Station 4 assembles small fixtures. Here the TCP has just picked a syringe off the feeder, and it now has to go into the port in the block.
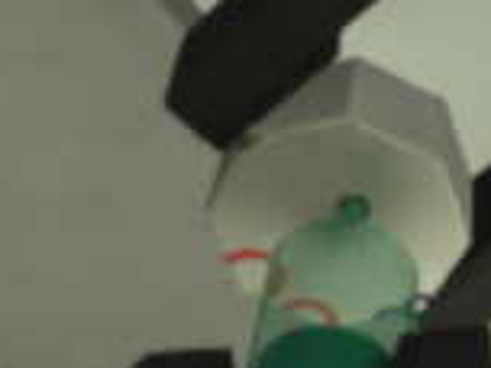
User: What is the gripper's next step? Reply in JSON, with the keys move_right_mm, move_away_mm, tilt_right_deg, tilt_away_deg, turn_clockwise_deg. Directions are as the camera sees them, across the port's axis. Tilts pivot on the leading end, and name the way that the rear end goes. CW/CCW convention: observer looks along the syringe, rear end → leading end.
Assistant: {"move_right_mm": -0.1, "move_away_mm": 0.2, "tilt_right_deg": 0, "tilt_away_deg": 0, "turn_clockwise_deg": 0}
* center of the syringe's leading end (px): [353, 208]
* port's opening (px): [352, 209]
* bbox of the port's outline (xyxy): [334, 194, 370, 223]
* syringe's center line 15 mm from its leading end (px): [343, 277]
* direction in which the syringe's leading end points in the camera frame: [0.00, -0.60, 0.80]
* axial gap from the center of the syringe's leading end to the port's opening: 0 mm
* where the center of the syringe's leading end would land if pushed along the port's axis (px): [353, 208]
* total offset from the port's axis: 0 mm
